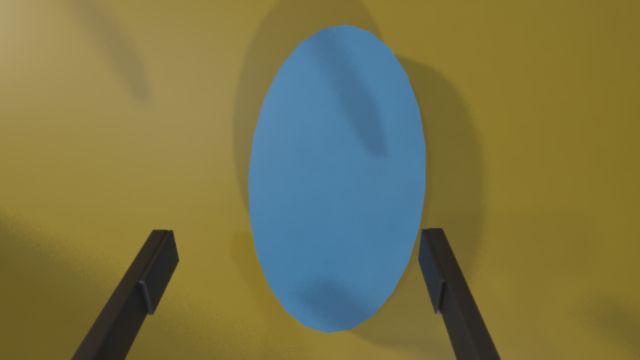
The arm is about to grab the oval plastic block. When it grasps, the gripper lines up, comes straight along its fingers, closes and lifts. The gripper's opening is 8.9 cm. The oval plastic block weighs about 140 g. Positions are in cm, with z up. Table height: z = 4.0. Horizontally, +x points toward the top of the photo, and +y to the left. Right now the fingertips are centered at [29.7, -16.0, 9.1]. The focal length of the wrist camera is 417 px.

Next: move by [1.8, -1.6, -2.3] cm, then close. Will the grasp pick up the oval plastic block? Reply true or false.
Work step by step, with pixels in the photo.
Open fingertips: [233, 191] and [446, 190]
Their height above the table: 2.8 cm
Way in: clear.
Between the pads: nothing. They close 0.6 cm short of it.
Answer: false
